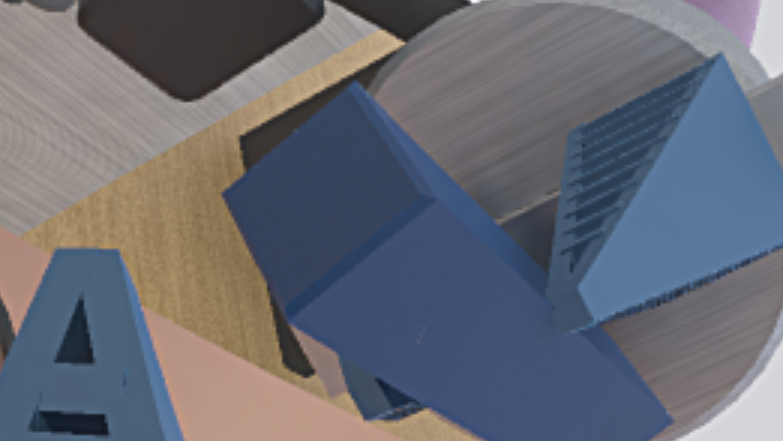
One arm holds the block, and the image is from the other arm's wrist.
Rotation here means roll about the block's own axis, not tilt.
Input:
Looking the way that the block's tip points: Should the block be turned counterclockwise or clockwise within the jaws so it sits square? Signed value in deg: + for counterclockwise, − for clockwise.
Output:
18
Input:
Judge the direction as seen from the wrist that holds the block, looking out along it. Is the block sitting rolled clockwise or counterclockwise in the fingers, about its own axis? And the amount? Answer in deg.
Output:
Clockwise, 18°
